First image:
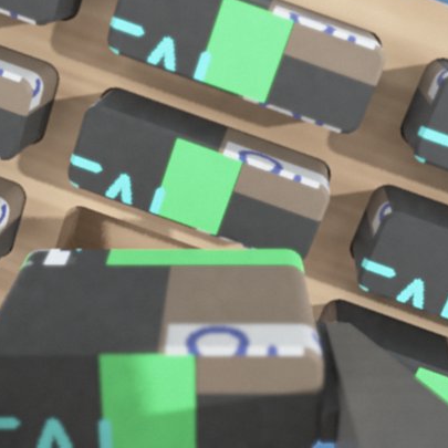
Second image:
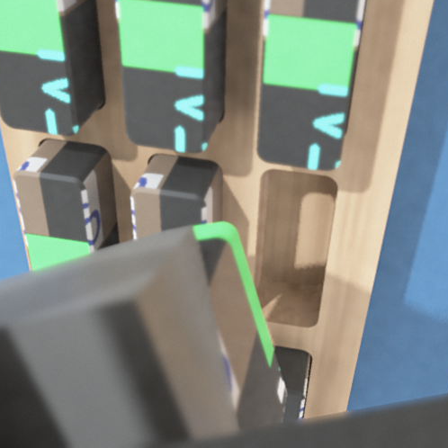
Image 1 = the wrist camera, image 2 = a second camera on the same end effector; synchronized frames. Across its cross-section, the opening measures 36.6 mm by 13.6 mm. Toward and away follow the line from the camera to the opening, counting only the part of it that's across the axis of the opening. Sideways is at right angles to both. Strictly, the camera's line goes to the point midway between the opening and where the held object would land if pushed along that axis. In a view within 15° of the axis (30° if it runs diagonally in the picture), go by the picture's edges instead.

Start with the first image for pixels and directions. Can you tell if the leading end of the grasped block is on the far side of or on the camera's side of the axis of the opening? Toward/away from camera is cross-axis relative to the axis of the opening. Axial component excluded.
Camera's side

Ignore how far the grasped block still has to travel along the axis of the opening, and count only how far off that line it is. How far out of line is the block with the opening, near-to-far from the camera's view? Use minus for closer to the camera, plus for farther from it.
-8.2 mm

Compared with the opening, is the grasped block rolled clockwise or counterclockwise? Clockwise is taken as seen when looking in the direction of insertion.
Counterclockwise

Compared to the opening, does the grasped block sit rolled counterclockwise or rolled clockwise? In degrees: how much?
19° counterclockwise

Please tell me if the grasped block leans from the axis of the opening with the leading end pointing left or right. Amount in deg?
6° left

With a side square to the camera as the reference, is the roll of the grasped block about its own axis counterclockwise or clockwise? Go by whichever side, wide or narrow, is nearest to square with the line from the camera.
Counterclockwise

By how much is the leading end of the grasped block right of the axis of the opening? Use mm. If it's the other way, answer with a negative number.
0.5

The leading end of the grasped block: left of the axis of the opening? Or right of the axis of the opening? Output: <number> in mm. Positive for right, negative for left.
0.5

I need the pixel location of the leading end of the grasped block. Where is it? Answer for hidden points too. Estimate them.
(164, 291)

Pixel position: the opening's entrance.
(166, 277)

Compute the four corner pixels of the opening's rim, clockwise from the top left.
(69, 201), (289, 280), (260, 352), (47, 275)

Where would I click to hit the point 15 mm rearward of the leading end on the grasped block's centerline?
(154, 356)

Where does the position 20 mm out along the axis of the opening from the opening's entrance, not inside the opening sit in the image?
(139, 343)

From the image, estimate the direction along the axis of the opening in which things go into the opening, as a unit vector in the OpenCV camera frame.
[0.10, -0.26, 0.96]

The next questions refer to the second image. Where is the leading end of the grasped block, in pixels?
(226, 319)

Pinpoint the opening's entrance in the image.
(291, 255)

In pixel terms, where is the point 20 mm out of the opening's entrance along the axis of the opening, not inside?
(275, 333)

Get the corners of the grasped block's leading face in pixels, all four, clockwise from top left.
(160, 233), (232, 222), (285, 395), (222, 400)

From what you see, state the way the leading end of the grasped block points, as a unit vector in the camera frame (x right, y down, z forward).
[0.14, -0.45, 0.88]

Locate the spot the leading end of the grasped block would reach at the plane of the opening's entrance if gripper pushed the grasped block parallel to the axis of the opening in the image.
(248, 245)

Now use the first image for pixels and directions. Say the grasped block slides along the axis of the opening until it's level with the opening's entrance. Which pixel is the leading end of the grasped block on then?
(186, 234)

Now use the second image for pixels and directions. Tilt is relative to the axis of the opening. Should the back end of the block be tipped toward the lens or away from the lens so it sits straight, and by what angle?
Away from the lens, 6°

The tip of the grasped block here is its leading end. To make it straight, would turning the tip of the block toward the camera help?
Yes
